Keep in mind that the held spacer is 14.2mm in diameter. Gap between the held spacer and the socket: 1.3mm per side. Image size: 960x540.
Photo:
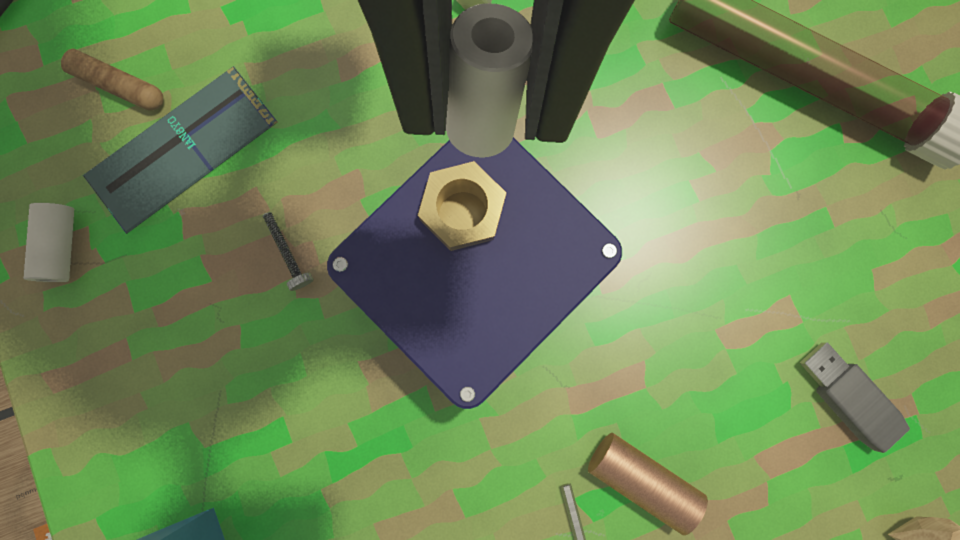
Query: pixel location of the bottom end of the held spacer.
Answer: (480, 127)
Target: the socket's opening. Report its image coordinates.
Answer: (462, 204)
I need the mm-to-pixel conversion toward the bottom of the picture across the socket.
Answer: 3.1
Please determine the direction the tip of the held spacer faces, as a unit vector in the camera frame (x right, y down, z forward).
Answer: [-0.08, 0.36, 0.93]
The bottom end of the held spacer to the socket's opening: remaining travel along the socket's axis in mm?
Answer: Can't tell exactly when looking along the axis: about 65 to 88 mm. A side view would help.
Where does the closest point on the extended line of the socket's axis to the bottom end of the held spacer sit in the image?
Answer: (455, 122)
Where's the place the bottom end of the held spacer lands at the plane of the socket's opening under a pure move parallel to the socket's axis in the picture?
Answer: (477, 207)
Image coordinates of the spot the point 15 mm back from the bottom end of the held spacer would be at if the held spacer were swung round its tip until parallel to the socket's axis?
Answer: (481, 99)
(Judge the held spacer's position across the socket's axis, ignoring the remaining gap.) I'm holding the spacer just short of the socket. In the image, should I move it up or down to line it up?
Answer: up
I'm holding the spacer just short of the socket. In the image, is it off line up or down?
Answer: down
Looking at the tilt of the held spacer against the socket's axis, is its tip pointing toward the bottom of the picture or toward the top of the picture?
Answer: Down
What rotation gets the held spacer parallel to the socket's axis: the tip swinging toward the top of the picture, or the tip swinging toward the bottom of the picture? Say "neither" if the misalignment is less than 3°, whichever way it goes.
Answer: Up
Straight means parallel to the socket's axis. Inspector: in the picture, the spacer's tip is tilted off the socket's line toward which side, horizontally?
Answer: Left
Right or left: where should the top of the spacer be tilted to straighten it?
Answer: left
